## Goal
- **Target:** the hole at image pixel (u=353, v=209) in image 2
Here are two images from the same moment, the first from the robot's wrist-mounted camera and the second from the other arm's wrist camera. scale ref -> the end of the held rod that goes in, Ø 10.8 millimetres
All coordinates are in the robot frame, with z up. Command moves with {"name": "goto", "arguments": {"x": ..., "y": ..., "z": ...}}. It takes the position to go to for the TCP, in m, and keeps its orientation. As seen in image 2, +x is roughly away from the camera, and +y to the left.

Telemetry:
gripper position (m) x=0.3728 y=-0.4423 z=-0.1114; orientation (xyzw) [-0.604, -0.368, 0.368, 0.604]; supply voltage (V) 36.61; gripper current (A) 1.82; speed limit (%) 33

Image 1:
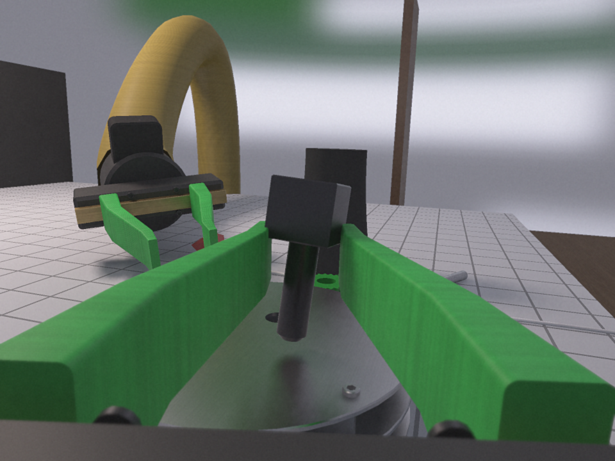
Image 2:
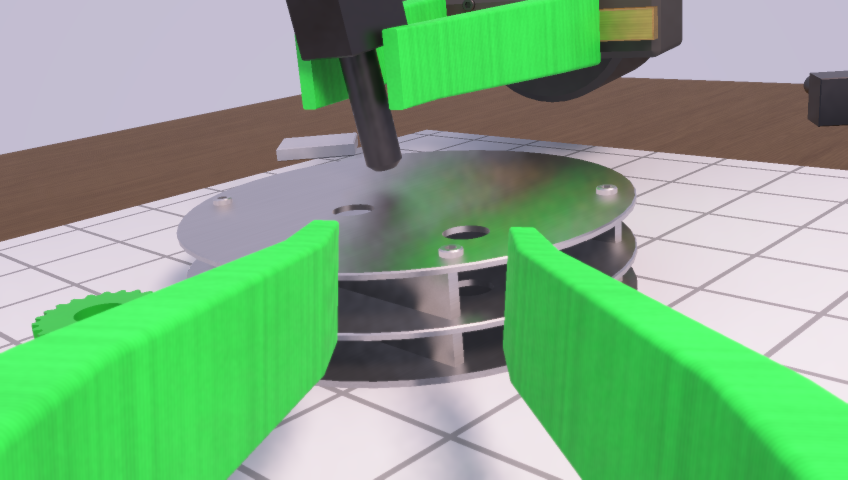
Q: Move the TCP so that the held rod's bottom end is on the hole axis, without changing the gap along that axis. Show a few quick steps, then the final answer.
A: Now at x=0.3728 y=-0.4423 z=-0.1114
Move by x=-0.0288 y=0.0074 z=0.0000
x: 0.3728 - 0.0288 = 0.3440
y: -0.4423 + 0.0074 = -0.4349
z: -0.1114 + 0.0000 = -0.1114
=> {"name": "goto", "arguments": {"x": 0.3440, "y": -0.4349, "z": -0.1114}}

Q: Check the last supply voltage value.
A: 36.61 V

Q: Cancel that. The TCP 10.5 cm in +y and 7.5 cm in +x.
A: {"name": "goto", "arguments": {"x": 0.4478, "y": -0.3373, "z": -0.1114}}
